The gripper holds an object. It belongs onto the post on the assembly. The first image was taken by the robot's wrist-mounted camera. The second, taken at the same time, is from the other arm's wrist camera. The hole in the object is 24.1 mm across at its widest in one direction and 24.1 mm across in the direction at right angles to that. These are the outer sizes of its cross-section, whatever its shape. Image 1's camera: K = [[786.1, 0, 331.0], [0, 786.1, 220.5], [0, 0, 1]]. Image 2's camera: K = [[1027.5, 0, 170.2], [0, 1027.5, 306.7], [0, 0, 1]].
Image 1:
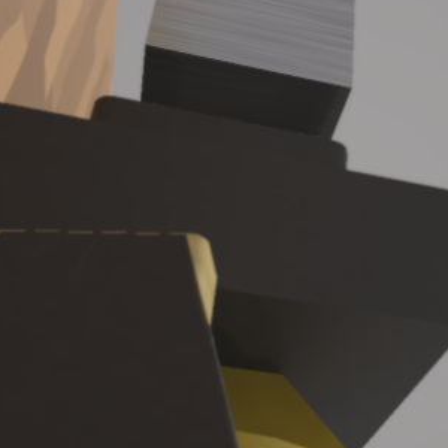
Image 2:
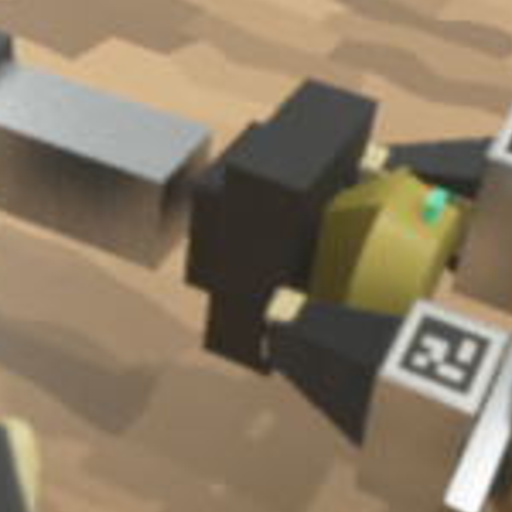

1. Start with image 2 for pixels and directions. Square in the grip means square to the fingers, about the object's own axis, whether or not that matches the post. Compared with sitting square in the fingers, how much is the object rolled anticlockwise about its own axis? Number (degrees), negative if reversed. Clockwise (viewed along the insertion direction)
-15
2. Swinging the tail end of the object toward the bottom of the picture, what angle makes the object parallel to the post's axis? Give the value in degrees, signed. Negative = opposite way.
-1
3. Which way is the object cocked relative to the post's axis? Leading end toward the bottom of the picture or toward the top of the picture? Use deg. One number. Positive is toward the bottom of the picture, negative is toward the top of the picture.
-1
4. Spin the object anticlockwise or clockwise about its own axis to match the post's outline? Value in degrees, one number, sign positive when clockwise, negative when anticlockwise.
0
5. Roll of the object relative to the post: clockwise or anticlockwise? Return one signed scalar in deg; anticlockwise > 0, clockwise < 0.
0
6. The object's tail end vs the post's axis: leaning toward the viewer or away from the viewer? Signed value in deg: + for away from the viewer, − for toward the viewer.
-1
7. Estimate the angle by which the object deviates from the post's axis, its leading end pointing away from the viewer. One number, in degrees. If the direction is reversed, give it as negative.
1
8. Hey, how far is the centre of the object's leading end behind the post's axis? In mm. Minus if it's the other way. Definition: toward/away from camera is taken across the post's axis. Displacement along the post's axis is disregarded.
5.3
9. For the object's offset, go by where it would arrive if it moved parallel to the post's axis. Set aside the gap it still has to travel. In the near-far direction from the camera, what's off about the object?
It's too far from the camera.
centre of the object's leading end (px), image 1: [209, 193]
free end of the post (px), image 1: [235, 132]
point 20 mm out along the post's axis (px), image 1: [214, 279]
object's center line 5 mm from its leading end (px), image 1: [204, 227]
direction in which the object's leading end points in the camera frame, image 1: [0.03, -0.81, 0.59]
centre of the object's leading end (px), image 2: [218, 201]
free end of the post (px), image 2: [184, 200]
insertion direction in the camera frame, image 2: [-0.89, -0.35, 0.30]
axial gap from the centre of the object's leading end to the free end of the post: 5.4 mm
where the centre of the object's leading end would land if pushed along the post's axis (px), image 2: [195, 193]
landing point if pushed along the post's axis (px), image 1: [215, 157]
